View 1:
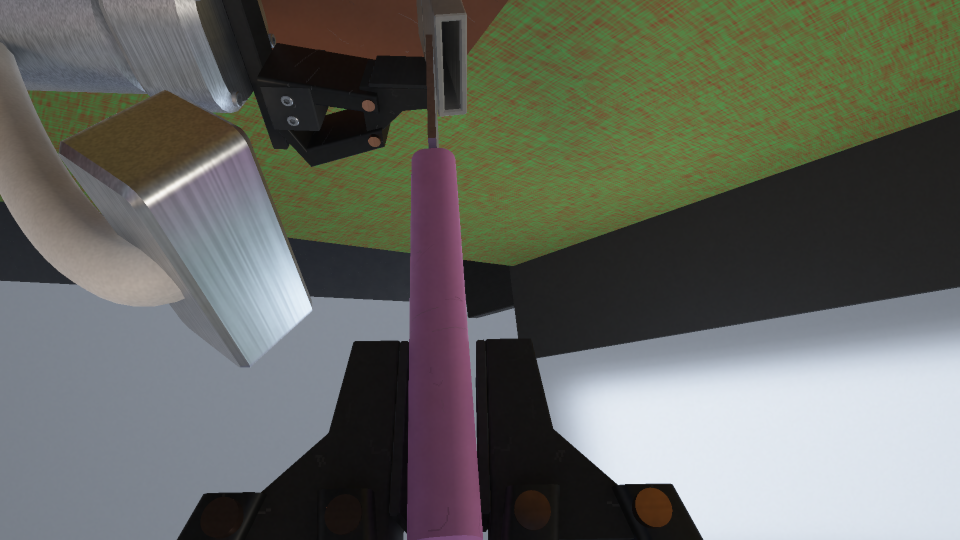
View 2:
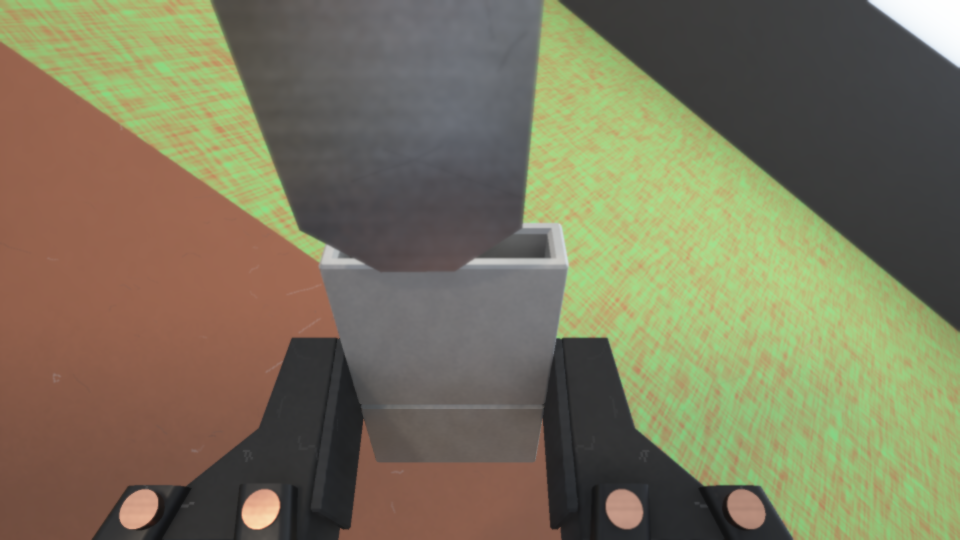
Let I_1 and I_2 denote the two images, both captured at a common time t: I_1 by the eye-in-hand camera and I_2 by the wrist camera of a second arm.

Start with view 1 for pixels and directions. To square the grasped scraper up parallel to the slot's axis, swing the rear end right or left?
right
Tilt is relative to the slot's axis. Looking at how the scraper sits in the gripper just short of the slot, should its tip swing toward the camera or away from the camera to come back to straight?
Its tip should swing 2° toward the camera.
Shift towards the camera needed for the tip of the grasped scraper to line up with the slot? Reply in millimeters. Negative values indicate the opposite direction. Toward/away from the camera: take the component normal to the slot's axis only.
-4.2
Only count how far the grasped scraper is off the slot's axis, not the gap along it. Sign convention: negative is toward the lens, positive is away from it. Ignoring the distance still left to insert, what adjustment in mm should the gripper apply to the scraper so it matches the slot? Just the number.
4.2
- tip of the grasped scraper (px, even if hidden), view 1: (431, 63)
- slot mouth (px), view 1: (451, 69)
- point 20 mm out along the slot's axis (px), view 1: (463, 107)
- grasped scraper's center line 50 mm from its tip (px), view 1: (435, 176)
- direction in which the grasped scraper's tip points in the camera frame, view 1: [-0.07, -0.77, 0.64]
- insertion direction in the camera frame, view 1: [-0.19, -0.76, 0.63]
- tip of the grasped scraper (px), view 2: (418, 269)
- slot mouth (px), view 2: (444, 242)
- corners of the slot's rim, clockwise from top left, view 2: (343, 230), (547, 230), (551, 255), (336, 255)
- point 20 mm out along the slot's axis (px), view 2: (436, 100)
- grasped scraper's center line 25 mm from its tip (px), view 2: (391, 84)
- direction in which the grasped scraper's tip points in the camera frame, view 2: [0.00, 0.63, 0.78]
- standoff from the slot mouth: 1.0 mm
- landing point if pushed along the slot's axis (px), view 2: (418, 274)
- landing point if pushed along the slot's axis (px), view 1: (431, 61)
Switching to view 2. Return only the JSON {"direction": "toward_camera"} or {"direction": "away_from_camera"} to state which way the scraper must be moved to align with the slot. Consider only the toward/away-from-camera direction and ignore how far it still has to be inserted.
{"direction": "away_from_camera"}
